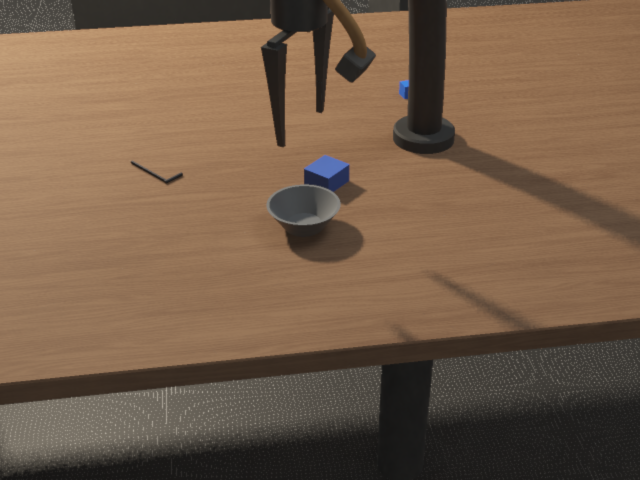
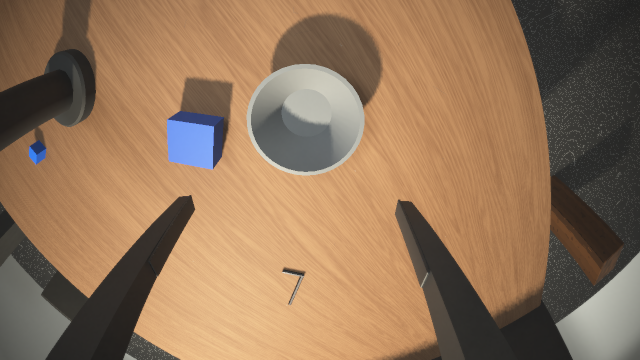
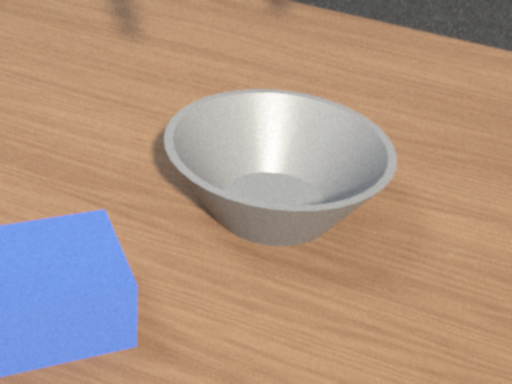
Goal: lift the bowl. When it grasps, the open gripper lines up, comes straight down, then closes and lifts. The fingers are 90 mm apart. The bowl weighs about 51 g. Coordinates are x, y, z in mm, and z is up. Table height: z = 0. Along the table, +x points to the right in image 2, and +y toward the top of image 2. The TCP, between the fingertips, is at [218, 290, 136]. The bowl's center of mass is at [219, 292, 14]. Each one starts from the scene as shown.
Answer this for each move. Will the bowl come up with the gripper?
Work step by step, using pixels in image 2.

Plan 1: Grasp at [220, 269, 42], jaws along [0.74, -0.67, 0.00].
Open fingertips: [260, 119] and [347, 188]
Their height above the table: 42 mm
Way in: clear.
Between the pads: nothing. They close 10 mm short of it.
Answer: No

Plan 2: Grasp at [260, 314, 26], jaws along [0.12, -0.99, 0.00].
Open fingertips: [352, 36] and [361, 147]
Their height above the table: 26 mm
Way in: clear.
The fingers overlap it by 6 mm from their tips.
They only catch its edge, so the first finger pushes it aside.
Answer: No
